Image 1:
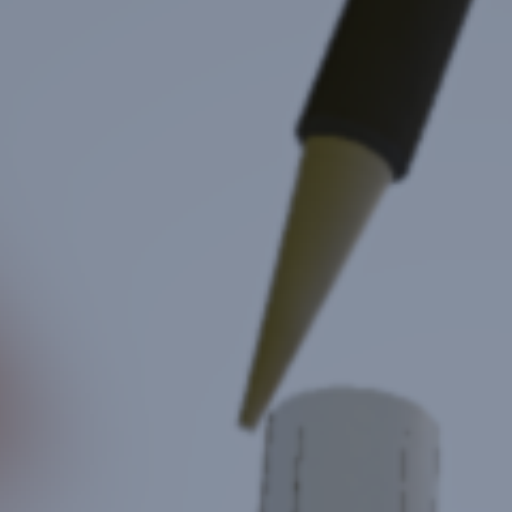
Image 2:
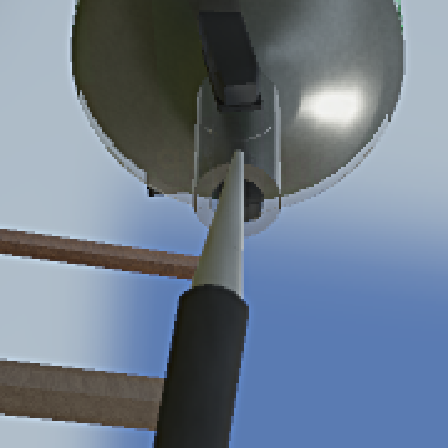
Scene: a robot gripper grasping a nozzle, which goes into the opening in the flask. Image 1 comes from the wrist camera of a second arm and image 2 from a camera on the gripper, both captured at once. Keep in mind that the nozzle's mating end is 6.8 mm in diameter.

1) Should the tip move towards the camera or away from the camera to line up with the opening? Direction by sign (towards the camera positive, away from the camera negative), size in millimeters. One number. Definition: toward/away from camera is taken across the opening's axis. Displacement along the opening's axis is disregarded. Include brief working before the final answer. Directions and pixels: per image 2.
Image 2: tip at [239, 154], opening at [237, 201]
Image 1: tip at [245, 428], opening at [353, 431]
Let g be the gap along the axis, d the offset away from image 2's camera, and s the offset to the right in image 2
s ≈ 0.2 mm
In image 2 it looks -5.8 mm out along the axis: 0.6 g + 0.8 d = -5.8
In image 1 it looks -0.3 mm out along the axis: 0.87 g + 0.07 d - 0.48 s = -0.3
Solving: g = 0.4 mm, d = -7.5 mm
Answer: -7.5
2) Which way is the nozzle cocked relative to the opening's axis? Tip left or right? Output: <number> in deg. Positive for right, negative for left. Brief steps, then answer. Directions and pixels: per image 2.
Tip at [239, 154]
30 mm back along its center line: [204, 361]
If it were straight, that would be at [237, 316]
The difference has a component of 33.2 px left
At about 8.51 px/mm, that's 33.2 / 8.51 = 3.9 mm
Its tail end leans asin(3.9 / 30) = 7° that way, so its tip points right
Answer: 7
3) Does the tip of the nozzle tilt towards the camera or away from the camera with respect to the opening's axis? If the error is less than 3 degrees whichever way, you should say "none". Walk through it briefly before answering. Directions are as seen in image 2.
If it were straight, the nozzle would be seen about 35° from end-on
It's seen about 53° from end-on
Its tail end leans 53 - 35 = 18° away from the camera, so its tip points towards the camera
Answer: Towards
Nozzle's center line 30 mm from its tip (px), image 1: [385, 62]
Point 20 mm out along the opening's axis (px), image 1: [367, 191]
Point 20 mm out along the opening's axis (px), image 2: [235, 304]
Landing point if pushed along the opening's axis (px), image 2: [239, 152]
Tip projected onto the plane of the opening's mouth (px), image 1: [245, 433]
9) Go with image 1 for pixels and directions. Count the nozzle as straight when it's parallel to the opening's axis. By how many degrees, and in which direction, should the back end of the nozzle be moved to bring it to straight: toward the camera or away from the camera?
11°, away from the camera
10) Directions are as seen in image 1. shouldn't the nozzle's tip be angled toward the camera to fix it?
yes
